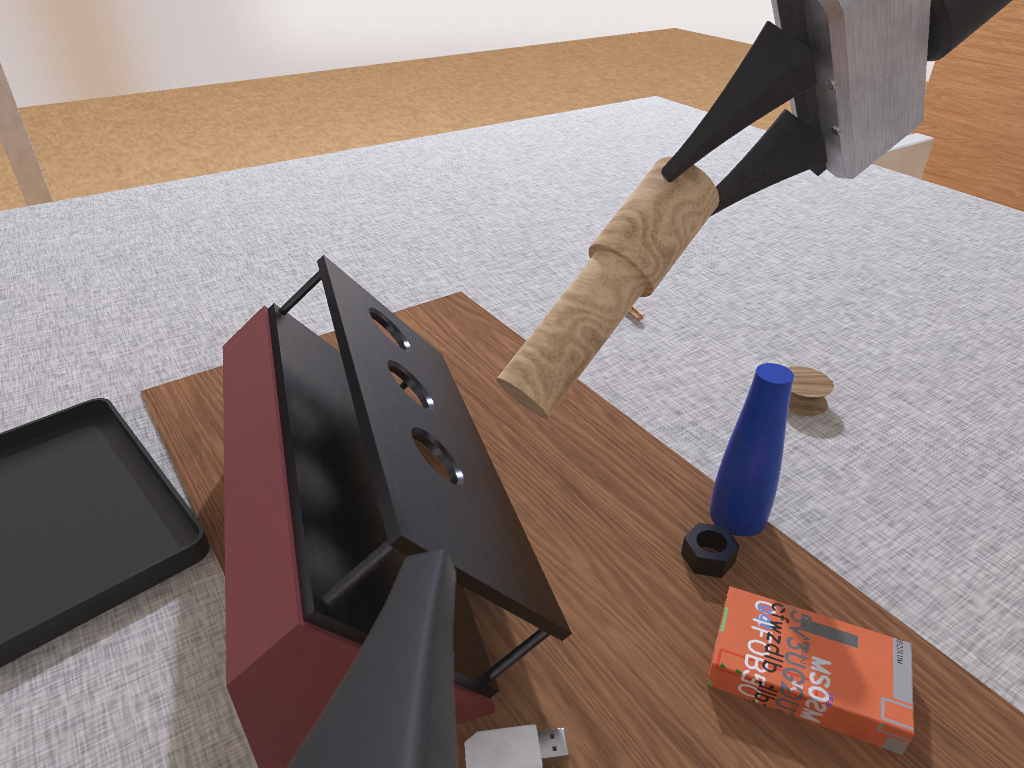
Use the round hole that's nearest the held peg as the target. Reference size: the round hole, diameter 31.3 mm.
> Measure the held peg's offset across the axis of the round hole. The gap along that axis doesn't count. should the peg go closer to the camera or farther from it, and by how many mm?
farther from the camera, 2.6 mm
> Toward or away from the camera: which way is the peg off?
Toward the camera
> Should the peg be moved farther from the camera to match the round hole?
Yes
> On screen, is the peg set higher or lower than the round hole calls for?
lower
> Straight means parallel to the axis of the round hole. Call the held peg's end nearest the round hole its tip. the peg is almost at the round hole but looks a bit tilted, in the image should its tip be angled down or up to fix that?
its tip should be angled up.
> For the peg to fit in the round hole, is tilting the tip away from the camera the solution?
Yes
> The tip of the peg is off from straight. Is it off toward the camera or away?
toward
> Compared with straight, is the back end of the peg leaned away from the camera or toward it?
Away from the camera
